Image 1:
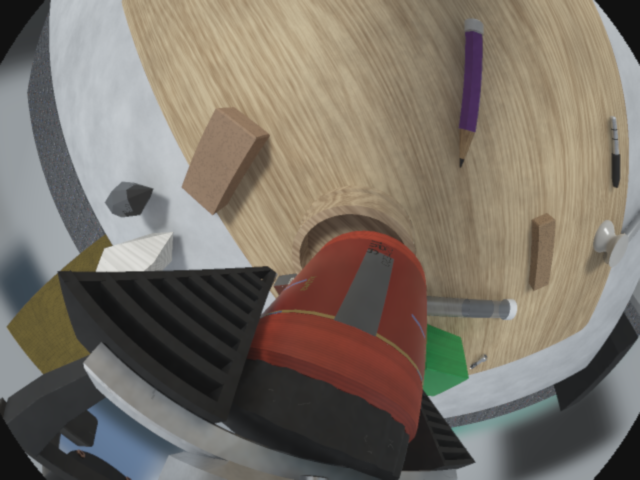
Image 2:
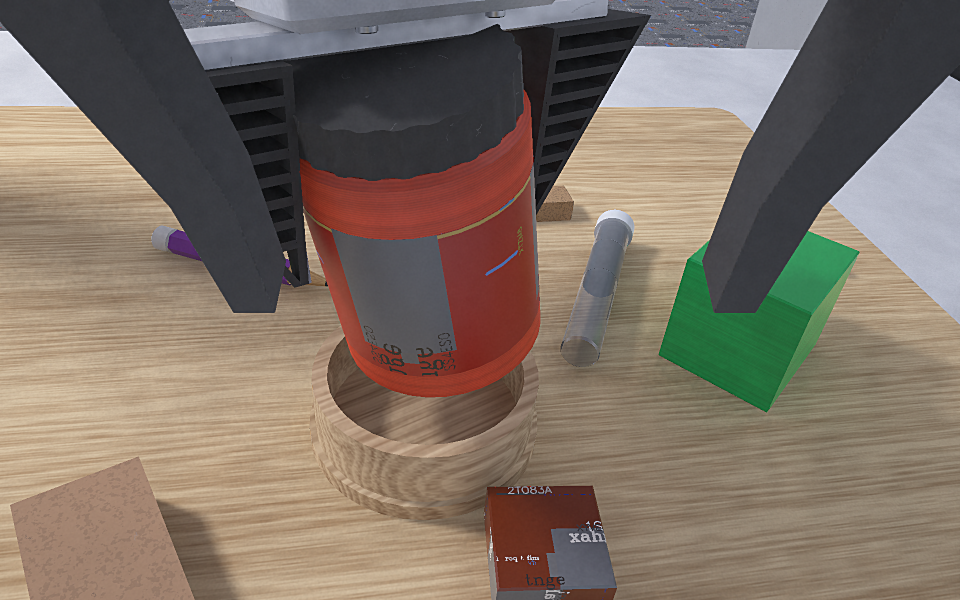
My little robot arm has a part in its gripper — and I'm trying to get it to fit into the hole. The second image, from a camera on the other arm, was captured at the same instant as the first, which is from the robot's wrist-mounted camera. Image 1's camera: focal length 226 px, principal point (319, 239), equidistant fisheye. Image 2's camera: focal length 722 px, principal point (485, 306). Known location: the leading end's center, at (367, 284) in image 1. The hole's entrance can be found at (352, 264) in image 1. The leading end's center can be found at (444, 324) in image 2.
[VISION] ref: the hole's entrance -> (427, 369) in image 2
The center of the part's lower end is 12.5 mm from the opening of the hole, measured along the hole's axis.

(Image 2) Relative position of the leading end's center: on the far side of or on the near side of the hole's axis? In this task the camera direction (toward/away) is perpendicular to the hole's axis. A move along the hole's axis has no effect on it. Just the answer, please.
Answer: far side
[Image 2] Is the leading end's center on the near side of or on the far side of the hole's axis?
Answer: far side
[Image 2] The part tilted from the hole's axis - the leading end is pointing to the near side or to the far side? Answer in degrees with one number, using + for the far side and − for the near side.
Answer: 7
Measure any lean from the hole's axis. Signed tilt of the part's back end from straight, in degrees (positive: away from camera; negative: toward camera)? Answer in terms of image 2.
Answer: -7°
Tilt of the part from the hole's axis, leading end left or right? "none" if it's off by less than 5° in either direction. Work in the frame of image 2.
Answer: right
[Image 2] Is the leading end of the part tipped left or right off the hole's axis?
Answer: right
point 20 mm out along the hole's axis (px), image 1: (348, 288)
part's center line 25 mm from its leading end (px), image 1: (355, 315)
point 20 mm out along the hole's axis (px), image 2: (428, 321)
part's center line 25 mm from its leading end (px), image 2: (433, 266)
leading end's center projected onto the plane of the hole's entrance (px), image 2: (442, 353)
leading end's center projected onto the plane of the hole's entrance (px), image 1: (368, 269)
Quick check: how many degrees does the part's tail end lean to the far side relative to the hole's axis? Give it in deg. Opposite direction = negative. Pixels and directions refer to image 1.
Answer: -7
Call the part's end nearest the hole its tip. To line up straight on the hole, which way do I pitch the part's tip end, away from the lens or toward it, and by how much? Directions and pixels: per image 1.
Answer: Toward the lens, 7°
